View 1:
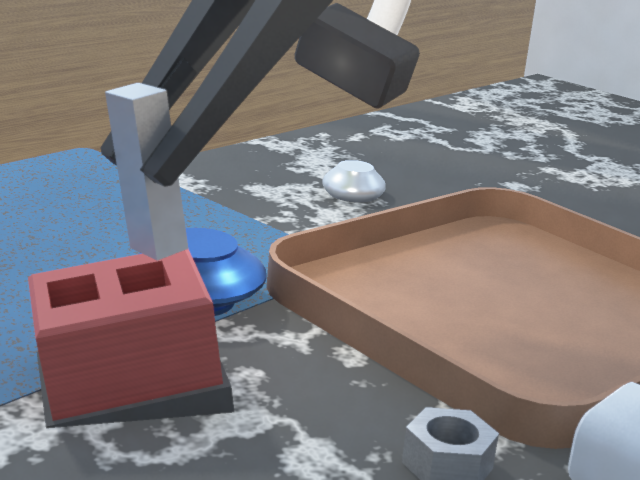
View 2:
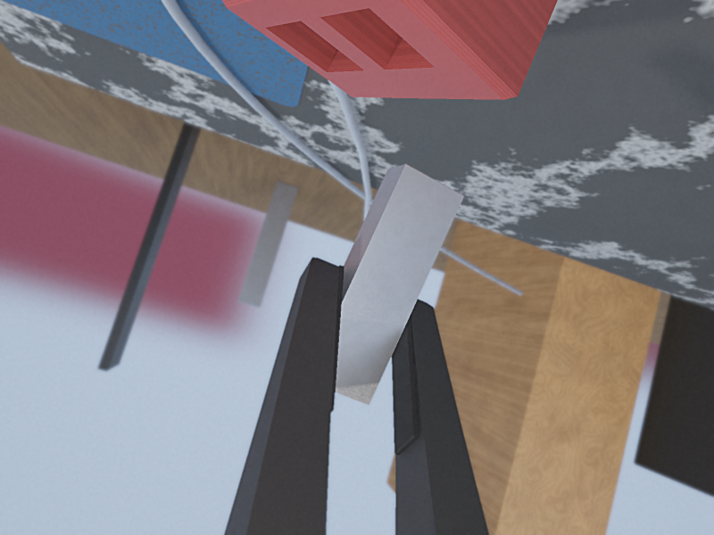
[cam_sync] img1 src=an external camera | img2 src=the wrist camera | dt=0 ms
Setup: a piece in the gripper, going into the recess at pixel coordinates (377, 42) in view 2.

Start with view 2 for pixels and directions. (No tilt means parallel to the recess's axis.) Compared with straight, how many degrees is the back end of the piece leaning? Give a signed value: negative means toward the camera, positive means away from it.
-2°

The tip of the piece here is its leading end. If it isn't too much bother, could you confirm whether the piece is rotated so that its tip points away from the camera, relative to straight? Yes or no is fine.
Yes

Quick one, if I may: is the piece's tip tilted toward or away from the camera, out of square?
Away

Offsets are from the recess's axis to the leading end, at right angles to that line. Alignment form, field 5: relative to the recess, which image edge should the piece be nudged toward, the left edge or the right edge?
Left edge

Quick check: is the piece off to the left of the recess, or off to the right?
It's off to the right.

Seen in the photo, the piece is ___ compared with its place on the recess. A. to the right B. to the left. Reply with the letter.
A

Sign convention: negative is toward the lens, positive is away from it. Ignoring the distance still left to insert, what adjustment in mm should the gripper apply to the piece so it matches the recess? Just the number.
-11.5

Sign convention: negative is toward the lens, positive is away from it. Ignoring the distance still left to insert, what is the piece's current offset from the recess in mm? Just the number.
11.5

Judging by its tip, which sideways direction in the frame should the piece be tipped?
Left
